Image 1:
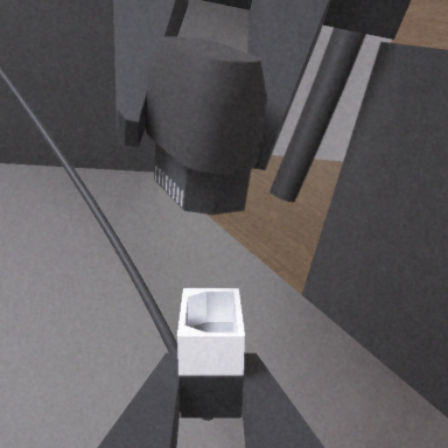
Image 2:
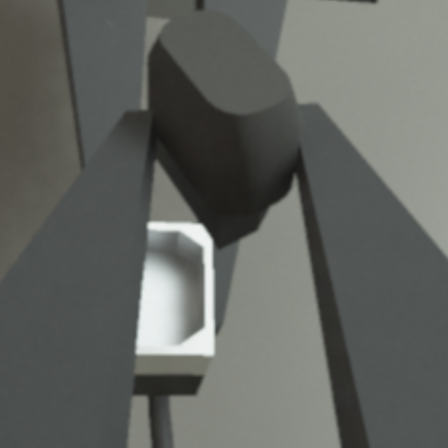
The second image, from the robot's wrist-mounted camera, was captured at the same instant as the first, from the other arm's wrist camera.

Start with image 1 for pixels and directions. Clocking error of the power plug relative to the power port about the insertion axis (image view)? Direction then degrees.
CCW 28 deg
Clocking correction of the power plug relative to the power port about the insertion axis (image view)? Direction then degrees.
CW 28 deg
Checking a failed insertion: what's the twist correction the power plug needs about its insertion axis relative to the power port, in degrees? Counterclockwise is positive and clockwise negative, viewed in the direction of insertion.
-28°
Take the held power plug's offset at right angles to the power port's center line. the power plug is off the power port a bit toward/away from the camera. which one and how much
toward, 3.7 mm
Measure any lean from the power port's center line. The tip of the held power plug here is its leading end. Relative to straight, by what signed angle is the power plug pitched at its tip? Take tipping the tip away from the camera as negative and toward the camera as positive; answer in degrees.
-10°
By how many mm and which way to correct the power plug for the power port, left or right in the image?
3.8 mm right
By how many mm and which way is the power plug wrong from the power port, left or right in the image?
3.8 mm left
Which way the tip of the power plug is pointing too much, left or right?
It points too much to the left.
